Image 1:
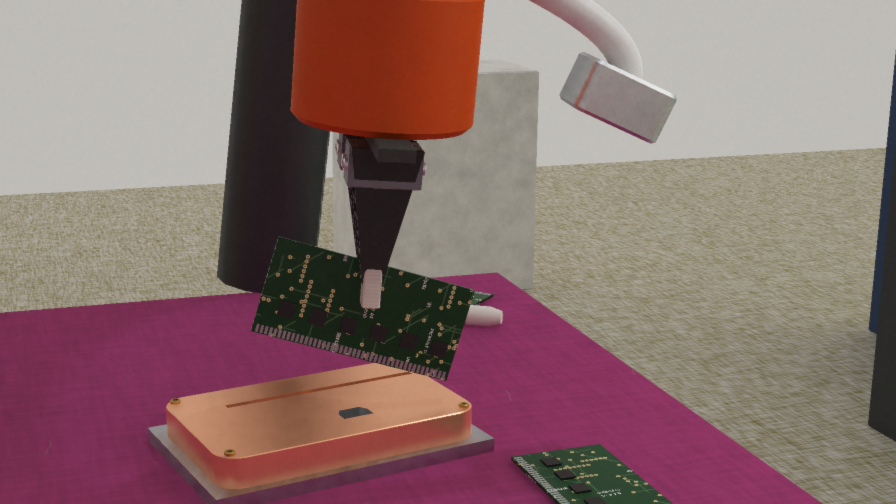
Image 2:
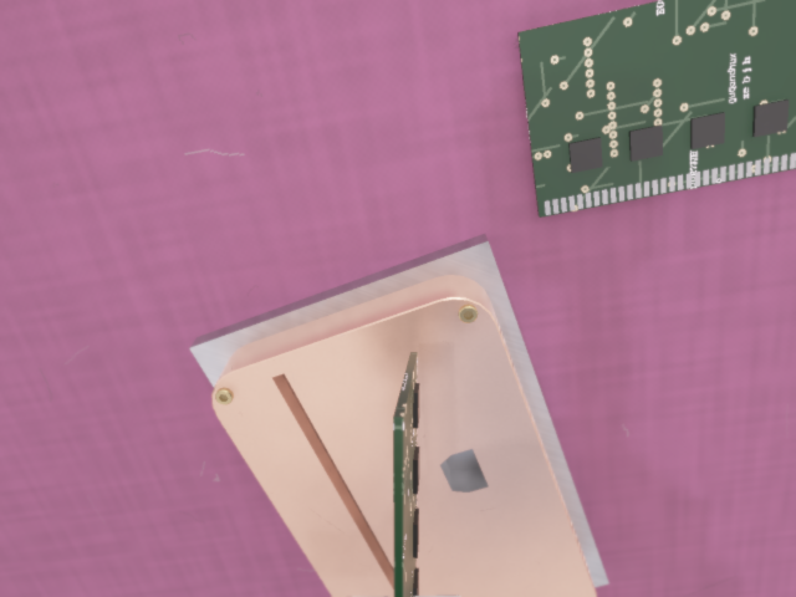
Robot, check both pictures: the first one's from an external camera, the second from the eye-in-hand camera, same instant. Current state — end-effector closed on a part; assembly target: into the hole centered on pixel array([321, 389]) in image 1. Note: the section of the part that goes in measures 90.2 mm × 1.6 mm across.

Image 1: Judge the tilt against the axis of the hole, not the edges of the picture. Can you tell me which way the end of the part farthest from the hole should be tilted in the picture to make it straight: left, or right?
Left

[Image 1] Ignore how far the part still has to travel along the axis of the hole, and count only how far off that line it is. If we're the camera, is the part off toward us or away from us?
toward us

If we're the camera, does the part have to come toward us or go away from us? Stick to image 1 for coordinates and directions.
away from us

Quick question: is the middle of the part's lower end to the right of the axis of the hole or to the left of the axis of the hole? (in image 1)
Right

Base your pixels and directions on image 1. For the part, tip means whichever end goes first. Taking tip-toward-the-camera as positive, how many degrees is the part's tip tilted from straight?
5 degrees

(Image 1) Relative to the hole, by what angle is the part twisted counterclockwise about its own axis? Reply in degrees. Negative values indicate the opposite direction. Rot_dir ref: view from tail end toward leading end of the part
-21

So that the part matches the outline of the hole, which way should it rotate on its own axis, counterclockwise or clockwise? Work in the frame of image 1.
Counterclockwise
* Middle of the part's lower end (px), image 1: [350, 356]
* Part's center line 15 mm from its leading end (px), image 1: [359, 324]
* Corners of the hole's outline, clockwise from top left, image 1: [226, 405], [407, 371], [411, 373], [229, 407]
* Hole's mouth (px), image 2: [351, 505]
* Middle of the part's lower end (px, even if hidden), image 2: [413, 537]
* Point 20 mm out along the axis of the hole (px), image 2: [344, 566]
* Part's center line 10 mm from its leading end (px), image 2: [411, 562]
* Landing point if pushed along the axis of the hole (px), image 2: [413, 474]
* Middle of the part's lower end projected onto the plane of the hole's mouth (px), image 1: [350, 401]

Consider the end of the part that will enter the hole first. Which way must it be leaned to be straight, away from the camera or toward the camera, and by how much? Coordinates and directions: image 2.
Toward the camera, 17°

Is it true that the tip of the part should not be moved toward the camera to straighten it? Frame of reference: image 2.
No
